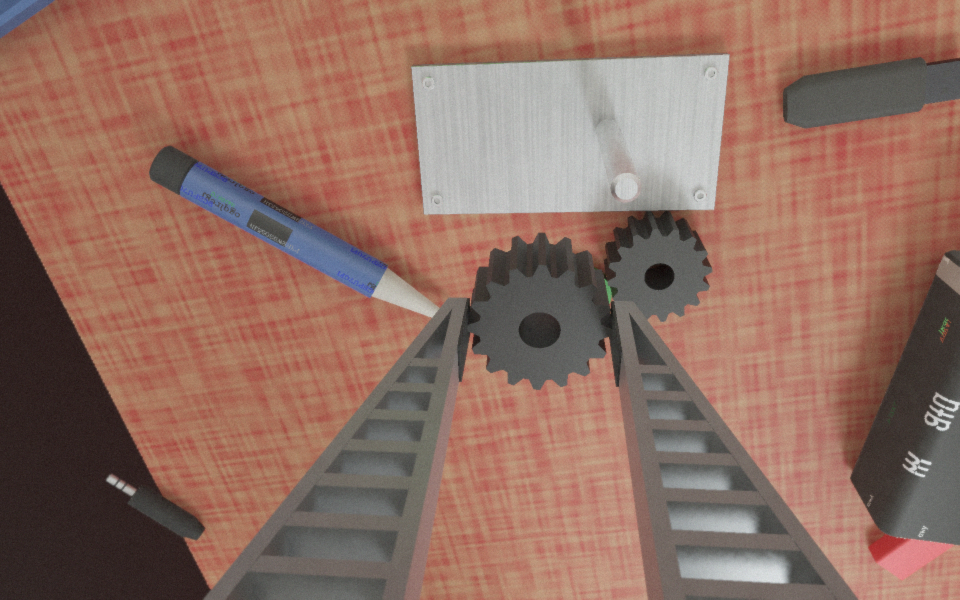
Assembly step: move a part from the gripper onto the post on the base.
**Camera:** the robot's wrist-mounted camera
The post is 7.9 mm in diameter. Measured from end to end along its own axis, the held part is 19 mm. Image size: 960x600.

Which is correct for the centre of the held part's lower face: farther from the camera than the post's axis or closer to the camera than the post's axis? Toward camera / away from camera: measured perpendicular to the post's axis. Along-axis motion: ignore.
Farther
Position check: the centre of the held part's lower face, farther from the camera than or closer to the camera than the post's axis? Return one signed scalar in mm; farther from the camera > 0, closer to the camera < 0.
23.6
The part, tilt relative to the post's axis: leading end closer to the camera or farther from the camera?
Closer
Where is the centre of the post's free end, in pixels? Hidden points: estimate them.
[626, 189]
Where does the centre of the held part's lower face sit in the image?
[539, 293]
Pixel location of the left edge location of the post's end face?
[615, 190]
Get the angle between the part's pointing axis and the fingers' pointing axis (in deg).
1 degree
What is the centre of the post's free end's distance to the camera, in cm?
19.0 cm
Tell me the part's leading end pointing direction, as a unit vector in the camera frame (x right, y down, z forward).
[0.06, -0.48, 0.87]
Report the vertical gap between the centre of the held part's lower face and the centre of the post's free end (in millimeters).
6.1 mm
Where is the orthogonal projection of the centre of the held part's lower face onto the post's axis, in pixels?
[628, 196]
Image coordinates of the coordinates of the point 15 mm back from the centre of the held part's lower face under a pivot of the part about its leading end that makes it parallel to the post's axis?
[538, 319]
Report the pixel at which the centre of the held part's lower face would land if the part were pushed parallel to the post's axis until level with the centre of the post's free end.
[539, 283]
